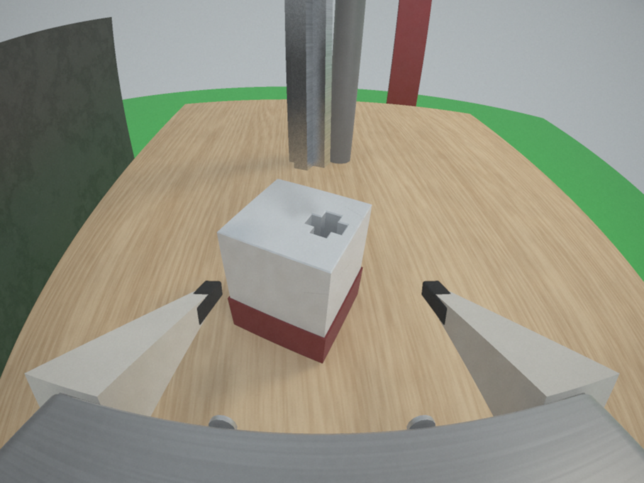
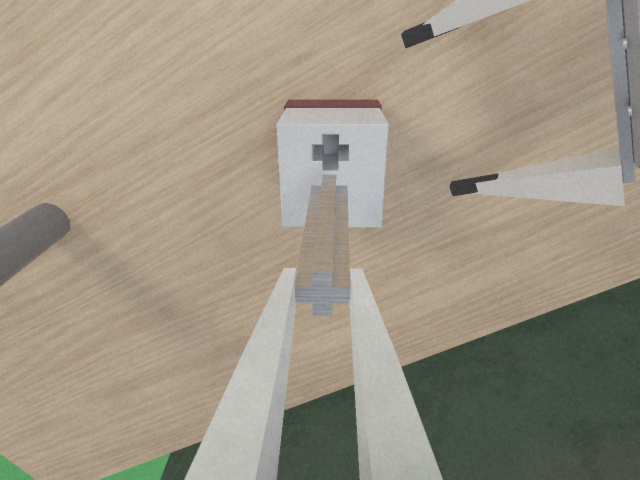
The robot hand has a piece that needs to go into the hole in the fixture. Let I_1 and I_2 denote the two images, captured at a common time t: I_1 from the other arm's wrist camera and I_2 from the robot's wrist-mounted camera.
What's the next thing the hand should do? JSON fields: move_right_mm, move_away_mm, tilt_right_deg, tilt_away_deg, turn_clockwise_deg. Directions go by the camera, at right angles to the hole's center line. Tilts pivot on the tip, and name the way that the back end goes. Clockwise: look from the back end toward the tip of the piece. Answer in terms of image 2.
{"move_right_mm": 0.0, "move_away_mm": -13.9, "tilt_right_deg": 1, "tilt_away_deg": -3, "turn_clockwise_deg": 0}
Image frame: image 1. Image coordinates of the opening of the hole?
(326, 223)
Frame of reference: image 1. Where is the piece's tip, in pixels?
(309, 162)
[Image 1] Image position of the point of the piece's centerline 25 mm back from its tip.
(309, 122)
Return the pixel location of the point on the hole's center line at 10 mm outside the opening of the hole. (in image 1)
(327, 211)
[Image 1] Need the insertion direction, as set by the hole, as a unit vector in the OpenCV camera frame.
[-0.05, 0.77, 0.64]
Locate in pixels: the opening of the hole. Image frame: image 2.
(330, 153)
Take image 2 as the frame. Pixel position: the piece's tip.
(329, 191)
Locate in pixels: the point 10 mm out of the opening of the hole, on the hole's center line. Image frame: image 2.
(330, 157)
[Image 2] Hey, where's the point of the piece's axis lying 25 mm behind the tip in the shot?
(328, 208)
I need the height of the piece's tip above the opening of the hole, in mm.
42
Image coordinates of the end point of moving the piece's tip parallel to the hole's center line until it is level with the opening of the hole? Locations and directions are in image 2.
(330, 171)
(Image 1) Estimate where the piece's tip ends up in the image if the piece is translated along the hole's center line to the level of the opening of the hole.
(307, 217)
